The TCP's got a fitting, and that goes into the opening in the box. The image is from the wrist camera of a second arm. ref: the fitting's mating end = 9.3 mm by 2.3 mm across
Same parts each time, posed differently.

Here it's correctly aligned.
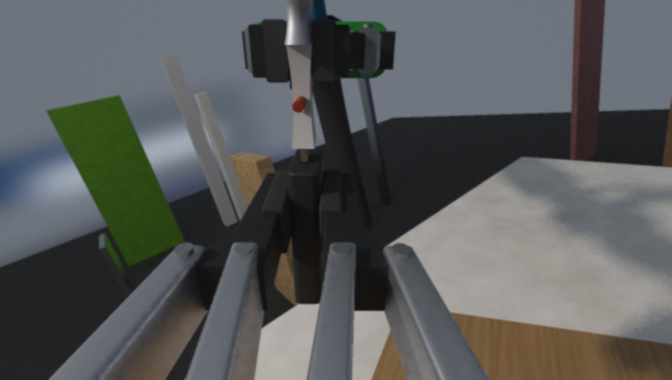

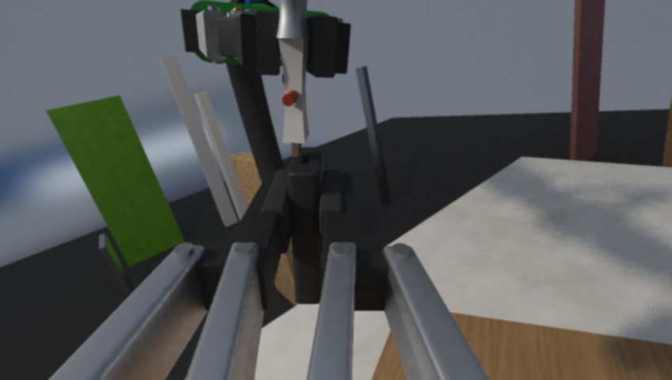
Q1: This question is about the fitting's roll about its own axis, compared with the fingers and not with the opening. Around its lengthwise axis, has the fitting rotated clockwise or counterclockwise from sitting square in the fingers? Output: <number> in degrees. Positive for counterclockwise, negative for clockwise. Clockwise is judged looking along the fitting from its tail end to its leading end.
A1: -17
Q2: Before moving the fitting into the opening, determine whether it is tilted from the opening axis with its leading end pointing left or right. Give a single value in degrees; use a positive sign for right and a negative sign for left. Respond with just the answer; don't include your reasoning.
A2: -1
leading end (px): [297, 153]
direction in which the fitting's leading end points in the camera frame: [-0.03, 0.92, 0.40]
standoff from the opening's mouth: 1.9 mm

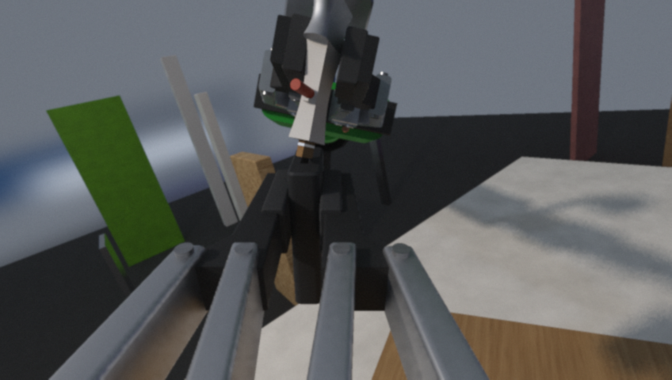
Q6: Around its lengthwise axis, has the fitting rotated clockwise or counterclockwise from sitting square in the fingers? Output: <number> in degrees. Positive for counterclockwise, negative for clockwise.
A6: -20
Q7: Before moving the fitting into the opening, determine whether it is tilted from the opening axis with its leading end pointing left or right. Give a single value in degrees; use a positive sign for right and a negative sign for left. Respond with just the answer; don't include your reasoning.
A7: -13
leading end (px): [304, 157]
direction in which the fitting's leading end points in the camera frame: [-0.20, 0.97, 0.10]
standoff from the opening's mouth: 1.8 mm

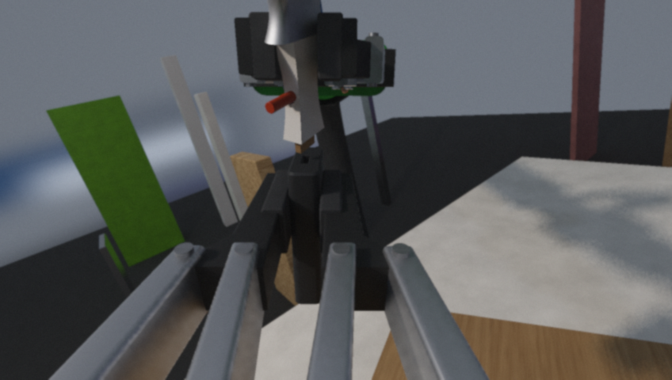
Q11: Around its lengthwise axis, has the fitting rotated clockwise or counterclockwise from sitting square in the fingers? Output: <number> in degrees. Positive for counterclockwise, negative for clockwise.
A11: -30
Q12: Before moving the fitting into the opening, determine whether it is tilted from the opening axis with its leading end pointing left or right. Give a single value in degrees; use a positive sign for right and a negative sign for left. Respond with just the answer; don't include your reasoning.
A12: 2
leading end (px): [305, 147]
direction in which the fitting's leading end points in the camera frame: [0.00, 0.80, 0.60]
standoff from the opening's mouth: 3.9 mm

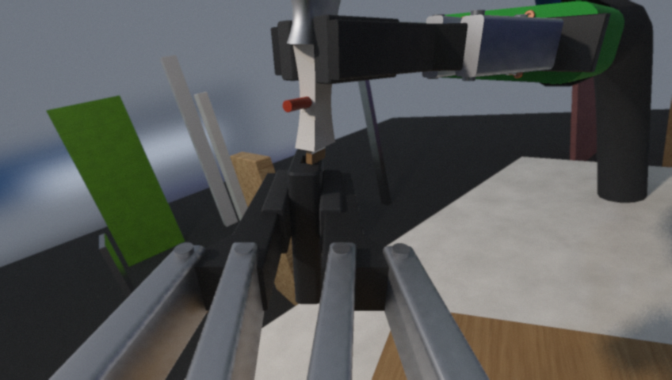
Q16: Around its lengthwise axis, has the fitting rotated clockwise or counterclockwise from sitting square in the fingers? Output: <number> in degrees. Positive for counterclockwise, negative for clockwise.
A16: 21
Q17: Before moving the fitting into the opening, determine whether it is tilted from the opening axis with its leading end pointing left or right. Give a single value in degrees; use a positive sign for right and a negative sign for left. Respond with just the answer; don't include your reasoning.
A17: -2
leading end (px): [315, 160]
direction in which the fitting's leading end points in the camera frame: [-0.03, 0.92, 0.40]
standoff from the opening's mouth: 0.2 mm

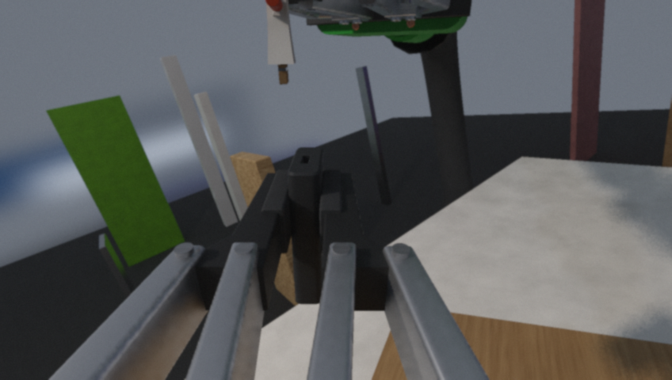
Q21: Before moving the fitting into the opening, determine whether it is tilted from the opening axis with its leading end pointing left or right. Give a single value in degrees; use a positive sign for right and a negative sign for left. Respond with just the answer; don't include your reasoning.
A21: 1
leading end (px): [284, 83]
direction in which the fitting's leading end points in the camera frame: [0.02, 0.92, 0.40]
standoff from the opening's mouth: 27.3 mm

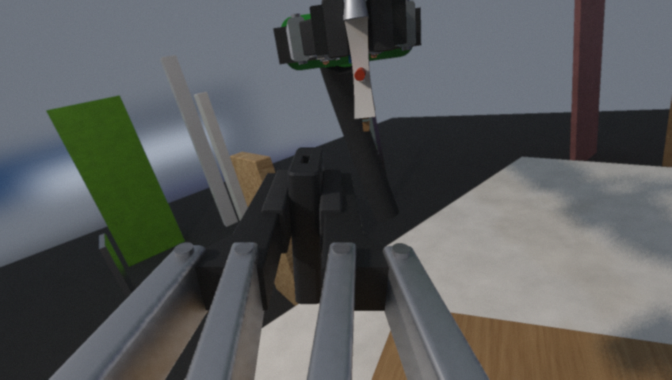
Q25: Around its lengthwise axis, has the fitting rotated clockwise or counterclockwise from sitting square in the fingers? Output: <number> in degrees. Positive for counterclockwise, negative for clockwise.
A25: -7
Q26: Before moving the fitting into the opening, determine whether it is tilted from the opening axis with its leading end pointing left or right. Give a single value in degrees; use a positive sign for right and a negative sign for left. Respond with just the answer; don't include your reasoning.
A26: 7
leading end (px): [366, 128]
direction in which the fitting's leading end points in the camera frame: [0.12, 0.91, 0.40]
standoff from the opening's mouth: 8.6 mm

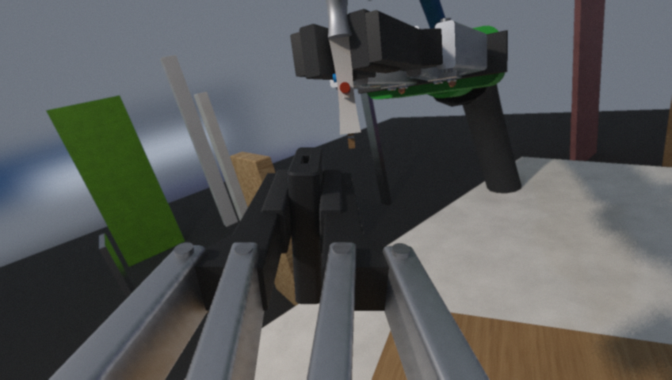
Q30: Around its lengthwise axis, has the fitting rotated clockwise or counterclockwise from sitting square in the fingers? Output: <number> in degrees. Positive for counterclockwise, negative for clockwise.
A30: 26
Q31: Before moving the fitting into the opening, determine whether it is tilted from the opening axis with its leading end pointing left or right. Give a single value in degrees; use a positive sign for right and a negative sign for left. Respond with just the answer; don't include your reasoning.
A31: 7
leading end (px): [352, 147]
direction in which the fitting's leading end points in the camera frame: [0.12, 0.96, 0.24]
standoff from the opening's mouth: 2.3 mm
